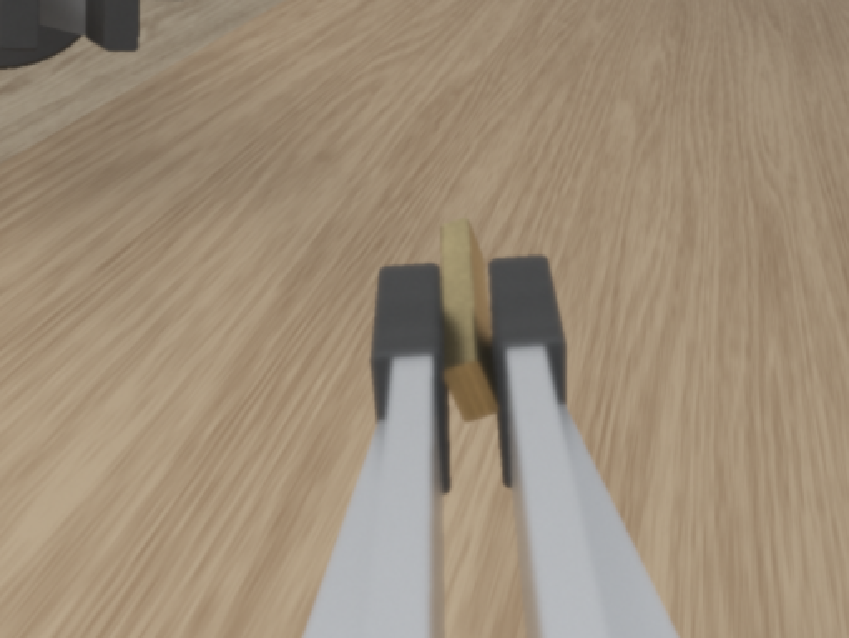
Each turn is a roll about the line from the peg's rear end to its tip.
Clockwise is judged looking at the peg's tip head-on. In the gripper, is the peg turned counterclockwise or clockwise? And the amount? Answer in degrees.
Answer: 17° clockwise
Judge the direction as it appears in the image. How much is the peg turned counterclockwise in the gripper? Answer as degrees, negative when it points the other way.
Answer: 17
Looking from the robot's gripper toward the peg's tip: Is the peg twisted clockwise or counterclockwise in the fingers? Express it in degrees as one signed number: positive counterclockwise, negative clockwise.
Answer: 17
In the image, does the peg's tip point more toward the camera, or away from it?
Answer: Away
